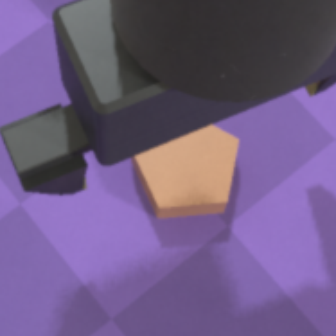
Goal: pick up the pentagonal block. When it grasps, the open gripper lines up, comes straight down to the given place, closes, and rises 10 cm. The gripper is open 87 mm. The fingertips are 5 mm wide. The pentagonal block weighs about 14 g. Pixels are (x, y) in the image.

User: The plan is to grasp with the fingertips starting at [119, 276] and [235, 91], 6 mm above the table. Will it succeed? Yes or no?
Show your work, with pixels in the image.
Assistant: Way in: clear.
The fingers overlap it by 8 mm from their tips.
Width at the pads: 38 mm
Once gripped, the pads press on it head-on.
Weight: about 14 g
Center of mass: [186, 166], 2 mm horizontally from the middle of where it's gripped
The pads can hold that.
Answer: Yes
